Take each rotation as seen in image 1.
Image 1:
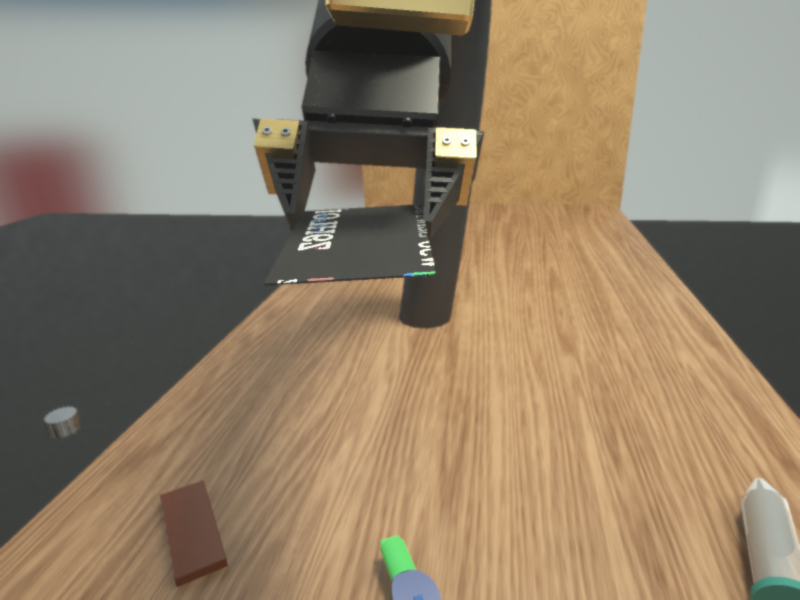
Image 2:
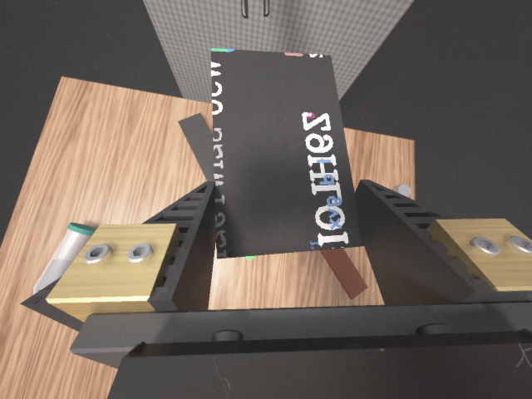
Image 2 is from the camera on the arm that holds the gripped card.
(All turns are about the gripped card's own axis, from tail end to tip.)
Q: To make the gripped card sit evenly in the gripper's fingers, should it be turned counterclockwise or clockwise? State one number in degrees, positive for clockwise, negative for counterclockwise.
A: +5.9
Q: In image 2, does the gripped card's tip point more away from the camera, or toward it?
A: Away
